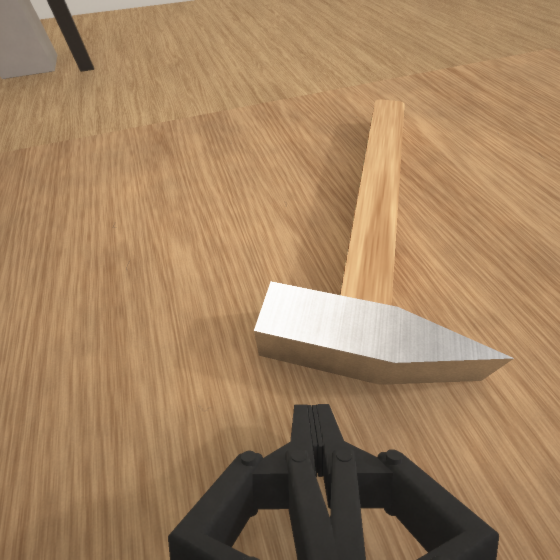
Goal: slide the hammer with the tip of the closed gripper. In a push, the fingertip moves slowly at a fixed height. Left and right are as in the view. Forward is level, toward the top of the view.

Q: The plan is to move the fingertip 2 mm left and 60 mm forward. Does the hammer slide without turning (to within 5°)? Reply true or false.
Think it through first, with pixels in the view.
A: The push goes from [311, 418] to [302, 294].
In the view, it goes mostly up.
The center of mass is at [355, 313].
The push's line passes left of the center of mass.
Pushing up, left of the center of mass, turns it clockwise.
Answer: false
